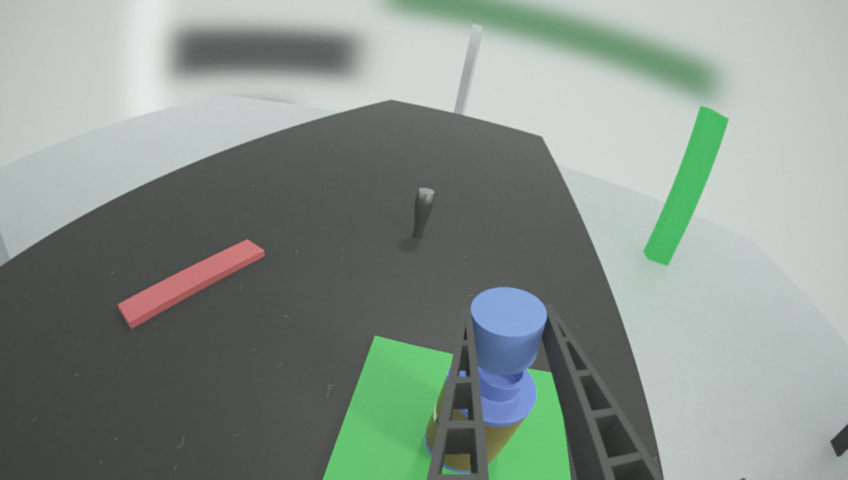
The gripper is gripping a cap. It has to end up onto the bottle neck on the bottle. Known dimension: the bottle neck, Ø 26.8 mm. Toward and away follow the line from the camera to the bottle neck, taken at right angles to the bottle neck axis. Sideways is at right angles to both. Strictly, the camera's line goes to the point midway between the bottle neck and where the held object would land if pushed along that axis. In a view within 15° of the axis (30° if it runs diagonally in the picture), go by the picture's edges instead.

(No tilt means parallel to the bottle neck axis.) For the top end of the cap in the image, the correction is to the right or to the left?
right

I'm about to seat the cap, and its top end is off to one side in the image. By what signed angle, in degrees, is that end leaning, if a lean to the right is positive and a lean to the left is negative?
-10°

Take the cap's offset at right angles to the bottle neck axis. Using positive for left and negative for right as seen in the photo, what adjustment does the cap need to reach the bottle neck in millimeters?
-4 mm

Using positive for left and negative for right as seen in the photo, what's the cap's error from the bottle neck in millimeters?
+4 mm

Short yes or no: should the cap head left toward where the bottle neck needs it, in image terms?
No

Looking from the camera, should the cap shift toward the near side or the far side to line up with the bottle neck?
Far side

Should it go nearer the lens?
No
